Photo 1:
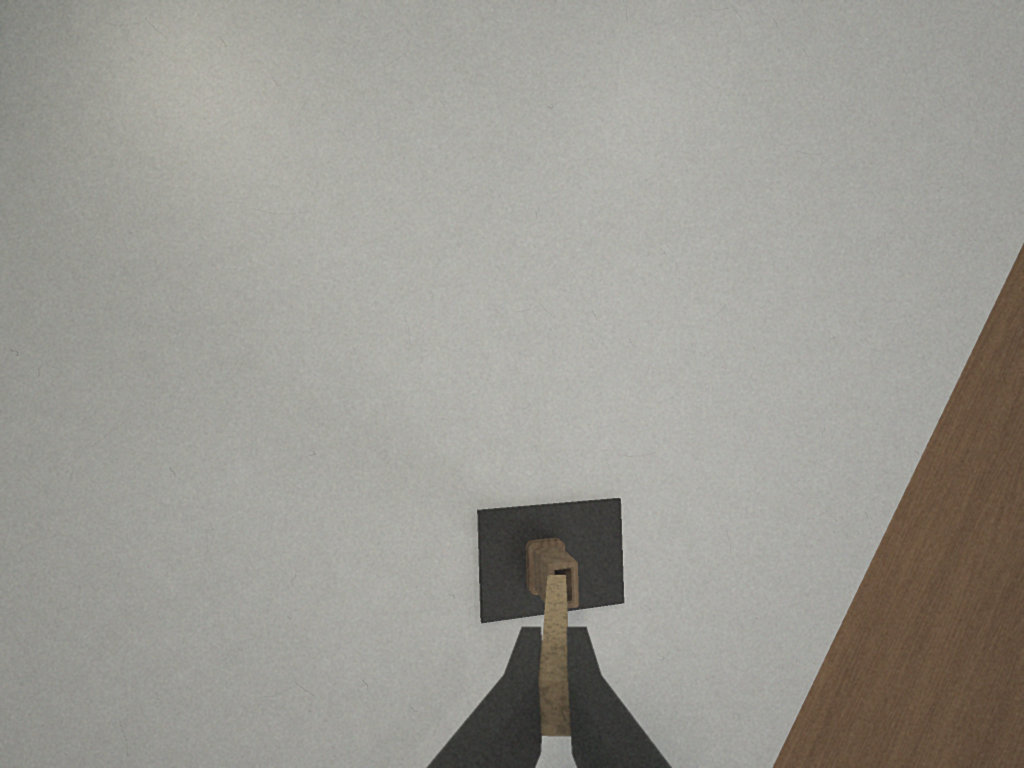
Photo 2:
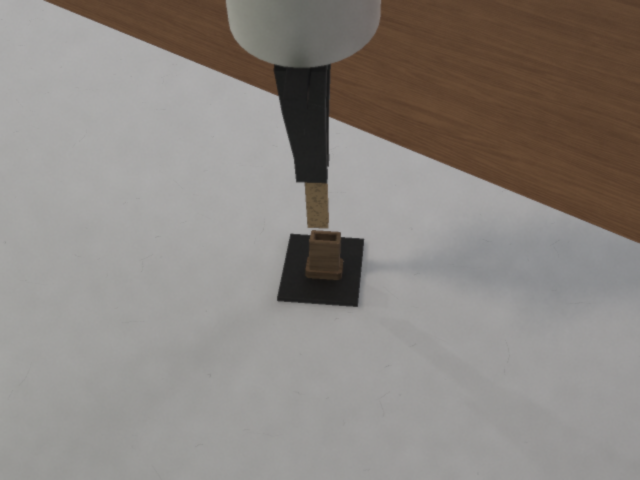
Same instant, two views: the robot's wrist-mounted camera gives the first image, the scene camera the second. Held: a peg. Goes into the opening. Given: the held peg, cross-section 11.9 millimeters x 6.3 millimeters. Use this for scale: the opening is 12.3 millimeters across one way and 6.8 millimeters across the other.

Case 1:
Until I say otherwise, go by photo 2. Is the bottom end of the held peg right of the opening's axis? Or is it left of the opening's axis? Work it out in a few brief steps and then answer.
Tip at (318, 223), opening at (325, 236)
Gap along the axis ≈ 13.3 mm
Pushed straight in, it lands at (317, 242)
Its miss has a component of 7.3 px left
Scale that way ≈ 1.72 px/mm
Offset = 7.3 / 1.72 = 4.2 mm
So: left

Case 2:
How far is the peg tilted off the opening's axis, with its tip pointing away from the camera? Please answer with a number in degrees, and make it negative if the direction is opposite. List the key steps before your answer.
If it were straight, the peg would be seen about 56° from end-on
It's seen about 37° from end-on
Its tail end leans 56 - 37 = 19° towards the camera, so its tip points away from the camera
So: 19

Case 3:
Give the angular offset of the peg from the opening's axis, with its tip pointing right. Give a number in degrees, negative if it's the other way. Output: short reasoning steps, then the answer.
Tip at (318, 223)
30 mm back along its center line: (316, 190)
If it were straight, that would be at (319, 178)
The difference has a component of 2.2 px left
At about 1.82 px/mm, that's 2.2 / 1.82 = 1.2 mm
Its tail end leans asin(1.2 / 30) = 2° that way, so its tip points right
So: 2

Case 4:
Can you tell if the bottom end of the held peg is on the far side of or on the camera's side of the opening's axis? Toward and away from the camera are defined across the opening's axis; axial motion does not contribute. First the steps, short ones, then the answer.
Photo 2: tip at (318, 223), opening at (325, 236)
Photo 1: tip at (557, 592), opening at (563, 586)
Let g be the gap along the axis, d the offset away from photo 2's camera, and s the offset to the right in photo 2
s ≈ -4.2 mm
In photo 2 it looks 7.1 mm out along the axis: 0.82 g + 0.57 d = 7.1
In photo 1 it looks -3.0 mm across the axis (right is positive): 0.82 d - 0.57 s = -3.0
Solving: g = 13.2 mm, d = -6.6 mm
So: camera's side
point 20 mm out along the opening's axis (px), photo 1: (583, 608)
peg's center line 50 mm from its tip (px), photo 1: (555, 672)
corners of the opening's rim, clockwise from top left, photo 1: (554, 570), (571, 568), (572, 601), (555, 603)
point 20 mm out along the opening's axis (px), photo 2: (326, 207)
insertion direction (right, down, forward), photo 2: [-0.02, 0.82, 0.58]
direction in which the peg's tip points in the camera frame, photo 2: [0.03, 0.58, 0.81]
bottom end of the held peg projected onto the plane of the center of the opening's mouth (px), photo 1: (546, 578)
